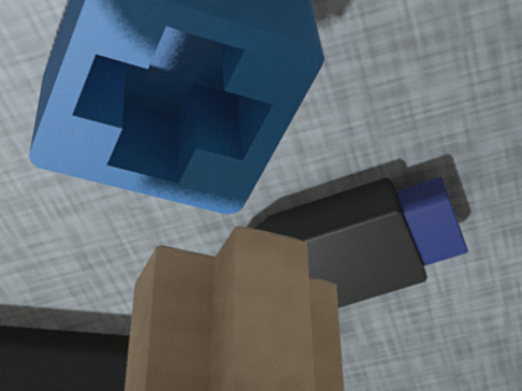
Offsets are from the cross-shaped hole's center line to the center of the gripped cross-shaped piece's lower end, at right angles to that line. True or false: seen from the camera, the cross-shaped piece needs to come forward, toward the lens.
True
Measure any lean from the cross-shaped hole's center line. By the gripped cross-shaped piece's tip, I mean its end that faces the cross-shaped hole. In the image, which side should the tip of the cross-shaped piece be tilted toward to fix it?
Left
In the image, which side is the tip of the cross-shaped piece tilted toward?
Right
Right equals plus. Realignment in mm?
-7.5 mm
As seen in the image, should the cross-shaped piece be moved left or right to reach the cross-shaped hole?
Left
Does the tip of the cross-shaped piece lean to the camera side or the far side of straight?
It leans to the camera side, by 10°.
